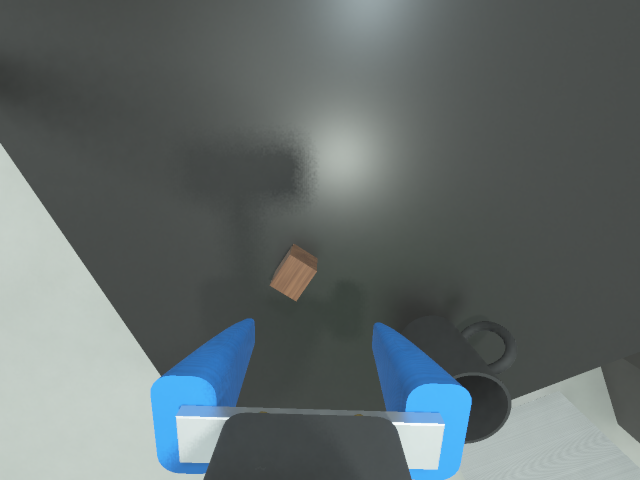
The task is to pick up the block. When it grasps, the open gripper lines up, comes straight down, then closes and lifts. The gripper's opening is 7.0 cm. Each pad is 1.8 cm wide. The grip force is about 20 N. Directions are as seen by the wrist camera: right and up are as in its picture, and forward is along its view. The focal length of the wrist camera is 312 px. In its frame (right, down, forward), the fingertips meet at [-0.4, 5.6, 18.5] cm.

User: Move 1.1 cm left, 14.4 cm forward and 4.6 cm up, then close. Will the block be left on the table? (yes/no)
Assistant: yes

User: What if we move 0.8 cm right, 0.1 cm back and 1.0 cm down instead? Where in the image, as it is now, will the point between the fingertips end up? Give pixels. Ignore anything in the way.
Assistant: [326, 350]

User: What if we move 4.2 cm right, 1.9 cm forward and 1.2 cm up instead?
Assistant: [379, 306]

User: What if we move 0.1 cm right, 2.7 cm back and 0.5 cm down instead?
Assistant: [315, 360]

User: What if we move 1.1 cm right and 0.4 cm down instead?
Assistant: [331, 339]
